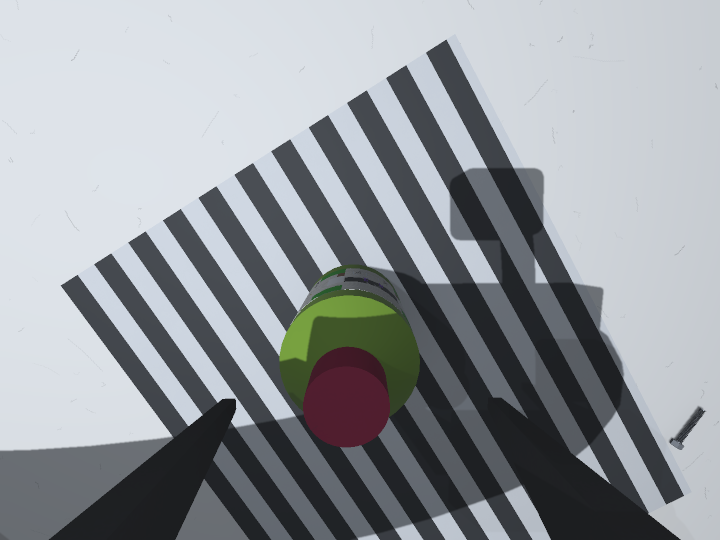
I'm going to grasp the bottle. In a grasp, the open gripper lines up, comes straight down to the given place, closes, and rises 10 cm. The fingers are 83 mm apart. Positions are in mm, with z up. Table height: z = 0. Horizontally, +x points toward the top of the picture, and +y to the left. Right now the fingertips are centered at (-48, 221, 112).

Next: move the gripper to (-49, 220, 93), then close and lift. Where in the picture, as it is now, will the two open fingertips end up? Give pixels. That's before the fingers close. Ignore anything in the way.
(255, 382) and (475, 381)

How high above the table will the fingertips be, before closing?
93 mm

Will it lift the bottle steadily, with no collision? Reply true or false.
true

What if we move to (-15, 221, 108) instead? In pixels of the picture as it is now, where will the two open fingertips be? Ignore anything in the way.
(235, 305) and (488, 303)

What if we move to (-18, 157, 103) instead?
(428, 309) and (673, 308)

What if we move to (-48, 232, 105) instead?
(211, 393) and (449, 392)
